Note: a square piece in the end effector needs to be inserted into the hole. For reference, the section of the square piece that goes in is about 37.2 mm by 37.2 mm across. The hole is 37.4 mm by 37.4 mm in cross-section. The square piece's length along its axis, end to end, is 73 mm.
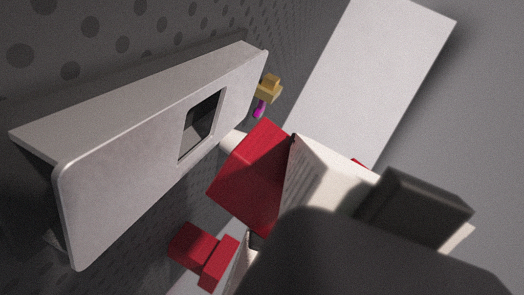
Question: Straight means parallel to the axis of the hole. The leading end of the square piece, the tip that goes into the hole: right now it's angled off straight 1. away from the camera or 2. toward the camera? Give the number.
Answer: 2
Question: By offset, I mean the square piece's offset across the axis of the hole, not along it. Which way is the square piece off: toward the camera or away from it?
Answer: Toward the camera, 5.9 mm.
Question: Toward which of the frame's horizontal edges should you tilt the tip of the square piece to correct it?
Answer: Toward the bottom edge
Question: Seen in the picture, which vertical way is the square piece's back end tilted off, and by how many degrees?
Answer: Down, 8°
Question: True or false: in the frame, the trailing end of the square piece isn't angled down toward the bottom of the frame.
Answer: False
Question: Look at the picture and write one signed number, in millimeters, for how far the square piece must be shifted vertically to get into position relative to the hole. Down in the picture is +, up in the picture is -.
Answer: -4.8 mm
